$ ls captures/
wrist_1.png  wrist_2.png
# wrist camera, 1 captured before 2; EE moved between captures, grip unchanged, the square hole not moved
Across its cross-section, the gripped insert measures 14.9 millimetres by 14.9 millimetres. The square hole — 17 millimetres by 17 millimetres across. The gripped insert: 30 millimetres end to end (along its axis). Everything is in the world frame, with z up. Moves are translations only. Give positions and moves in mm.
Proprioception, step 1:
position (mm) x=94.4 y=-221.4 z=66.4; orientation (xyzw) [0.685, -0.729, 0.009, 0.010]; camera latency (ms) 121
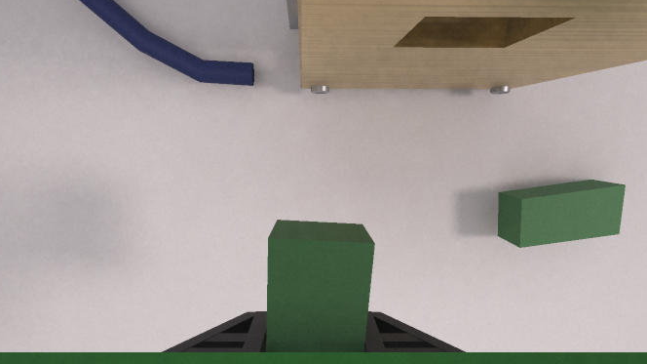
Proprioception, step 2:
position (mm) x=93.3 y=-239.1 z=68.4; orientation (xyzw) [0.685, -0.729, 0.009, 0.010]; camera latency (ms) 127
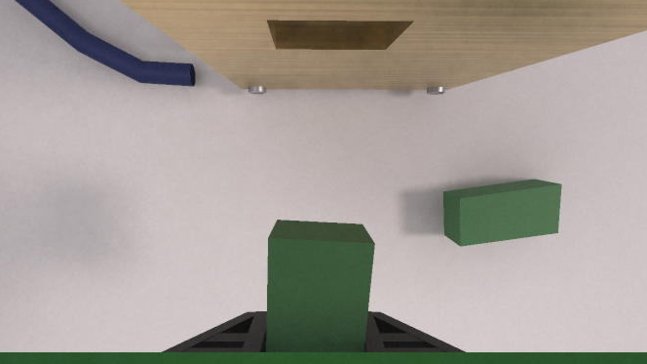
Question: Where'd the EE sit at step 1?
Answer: x=94.4 y=-221.4 z=66.4
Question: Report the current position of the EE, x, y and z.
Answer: x=93.3 y=-239.1 z=68.4
